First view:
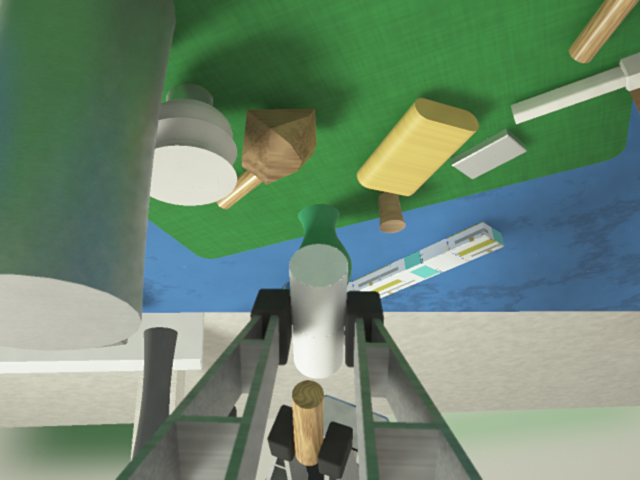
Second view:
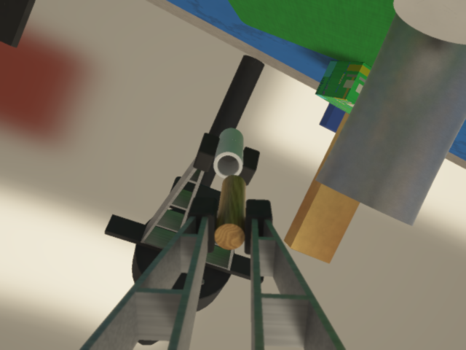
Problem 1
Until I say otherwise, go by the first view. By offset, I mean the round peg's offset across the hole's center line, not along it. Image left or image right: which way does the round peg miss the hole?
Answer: Image left

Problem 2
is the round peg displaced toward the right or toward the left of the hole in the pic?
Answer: toward the left

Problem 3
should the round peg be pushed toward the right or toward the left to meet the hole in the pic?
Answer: toward the right

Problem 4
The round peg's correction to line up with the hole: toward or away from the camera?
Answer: Toward

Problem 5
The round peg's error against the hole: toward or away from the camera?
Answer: Away
